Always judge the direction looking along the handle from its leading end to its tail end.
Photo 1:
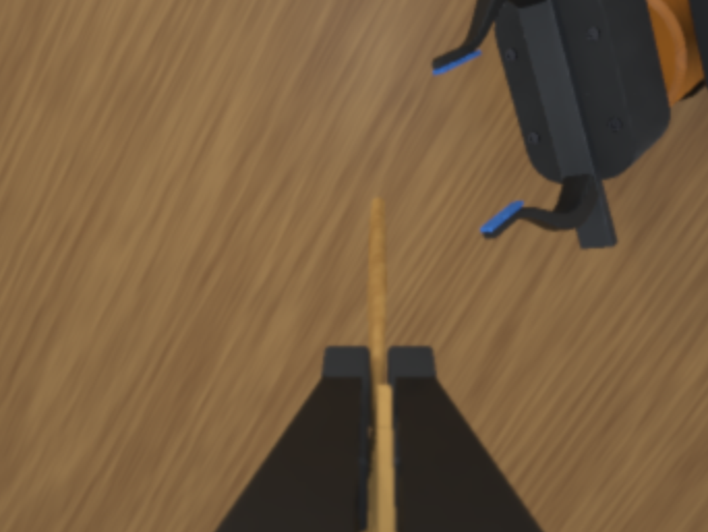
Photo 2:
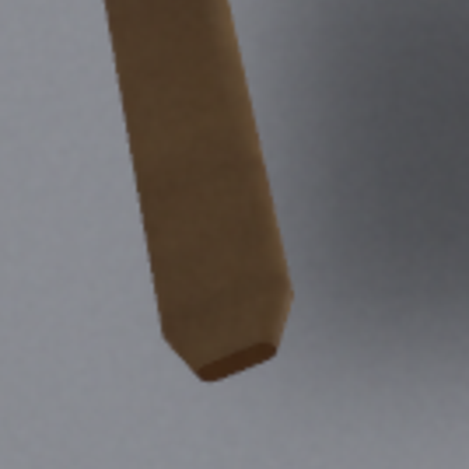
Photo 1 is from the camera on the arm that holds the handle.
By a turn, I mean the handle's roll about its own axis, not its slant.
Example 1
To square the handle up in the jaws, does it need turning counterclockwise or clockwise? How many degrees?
clockwise, 7°

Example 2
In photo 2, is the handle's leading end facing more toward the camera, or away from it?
toward
